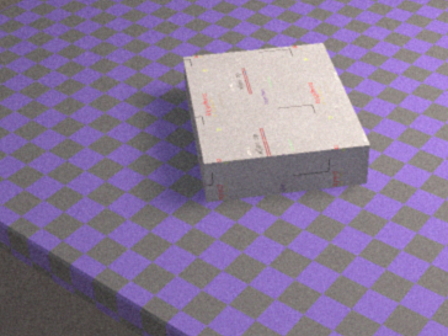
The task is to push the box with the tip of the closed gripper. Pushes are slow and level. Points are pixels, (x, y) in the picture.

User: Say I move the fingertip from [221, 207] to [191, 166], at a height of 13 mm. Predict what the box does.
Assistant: It slides, and turns clockwise by about 15° (seen from above).
